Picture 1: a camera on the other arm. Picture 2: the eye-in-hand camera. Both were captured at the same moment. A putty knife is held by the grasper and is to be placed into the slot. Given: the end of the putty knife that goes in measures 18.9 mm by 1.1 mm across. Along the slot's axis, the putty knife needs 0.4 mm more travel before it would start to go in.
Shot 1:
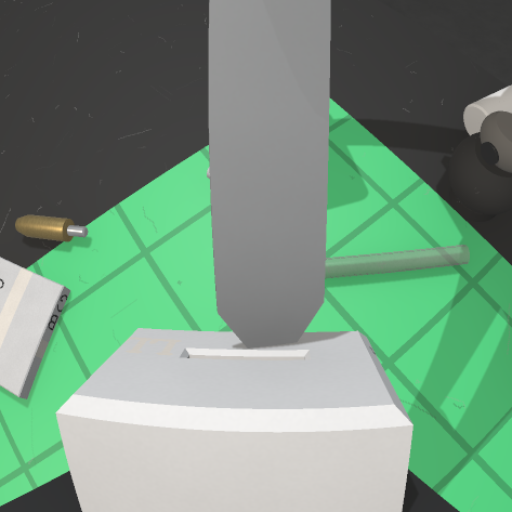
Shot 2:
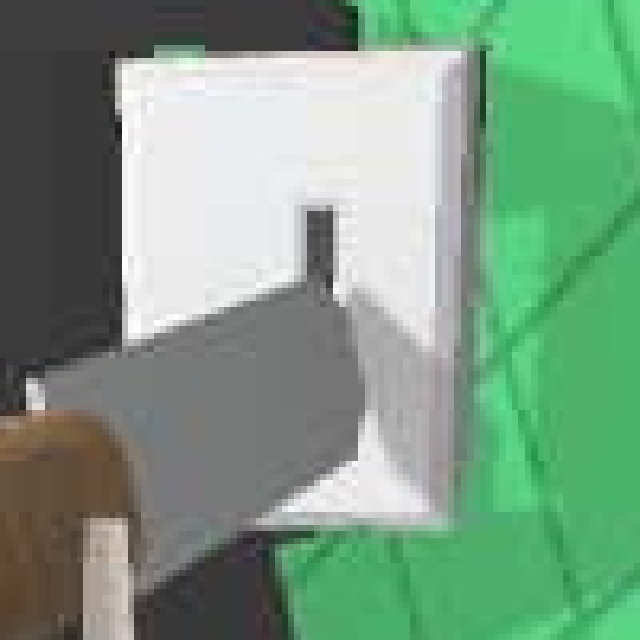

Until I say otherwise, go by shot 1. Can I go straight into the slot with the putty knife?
No. Tilt the putty knife's tail end 12 deg to the far side, pivoting on its tip. Roll it 14 deg clockwise, as seen from its tail end. Move the putty knife 4.9 mm left and 3.6 mm to the near side. Then slide it straight in.
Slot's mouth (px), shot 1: (245, 354)
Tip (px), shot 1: (272, 344)
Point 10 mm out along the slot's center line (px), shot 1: (243, 300)
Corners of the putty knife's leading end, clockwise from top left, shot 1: (247, 346), (296, 340), (297, 342), (247, 348)
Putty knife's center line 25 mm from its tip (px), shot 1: (270, 212)
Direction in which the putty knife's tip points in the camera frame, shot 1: [-0.01, 0.97, 0.24]
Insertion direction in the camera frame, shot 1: [0.00, 1.00, 0.04]
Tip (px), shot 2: (355, 356)
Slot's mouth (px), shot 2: (319, 312)
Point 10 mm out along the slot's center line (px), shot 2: (308, 325)
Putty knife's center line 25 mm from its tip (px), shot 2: (277, 395)
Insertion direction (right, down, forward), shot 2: [0.24, -0.34, 0.91]
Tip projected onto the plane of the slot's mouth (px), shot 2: (355, 356)
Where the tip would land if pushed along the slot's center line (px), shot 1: (272, 346)
